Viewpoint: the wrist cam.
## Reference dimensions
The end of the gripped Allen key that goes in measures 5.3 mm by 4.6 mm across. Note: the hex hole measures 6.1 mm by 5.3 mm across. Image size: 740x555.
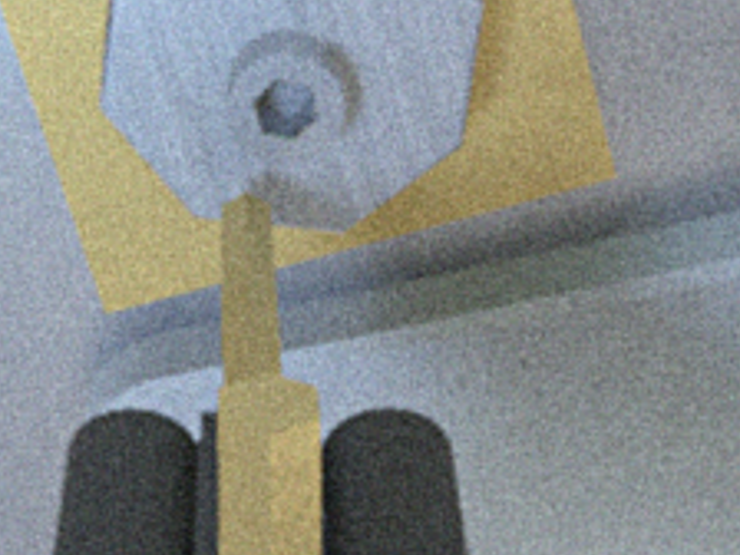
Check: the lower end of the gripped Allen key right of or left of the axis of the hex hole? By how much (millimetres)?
4 mm left
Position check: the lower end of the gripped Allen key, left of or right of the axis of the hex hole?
Left
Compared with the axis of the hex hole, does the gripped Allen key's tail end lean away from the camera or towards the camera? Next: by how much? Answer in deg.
1° away
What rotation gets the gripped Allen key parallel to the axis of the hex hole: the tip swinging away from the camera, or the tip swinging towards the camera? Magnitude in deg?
1° away
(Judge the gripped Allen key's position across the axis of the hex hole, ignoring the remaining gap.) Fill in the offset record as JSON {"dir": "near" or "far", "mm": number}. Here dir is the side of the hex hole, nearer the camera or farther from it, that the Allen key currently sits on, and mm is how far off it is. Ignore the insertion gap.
{"dir": "far", "mm": 10}
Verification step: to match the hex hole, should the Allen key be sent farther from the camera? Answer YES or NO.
NO
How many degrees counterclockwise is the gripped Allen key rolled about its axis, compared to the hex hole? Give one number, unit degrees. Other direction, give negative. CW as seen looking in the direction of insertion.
-16
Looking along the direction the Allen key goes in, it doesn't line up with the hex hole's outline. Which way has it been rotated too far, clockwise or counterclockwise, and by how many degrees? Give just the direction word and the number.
clockwise 16
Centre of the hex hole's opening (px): (285, 110)
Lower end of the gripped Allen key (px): (246, 216)
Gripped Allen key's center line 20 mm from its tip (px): (249, 320)
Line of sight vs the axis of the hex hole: 20°
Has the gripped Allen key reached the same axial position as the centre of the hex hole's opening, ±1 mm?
Yes
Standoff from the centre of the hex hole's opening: 0 mm
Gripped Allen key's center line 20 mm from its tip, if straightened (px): (245, 315)
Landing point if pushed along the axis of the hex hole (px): (246, 215)
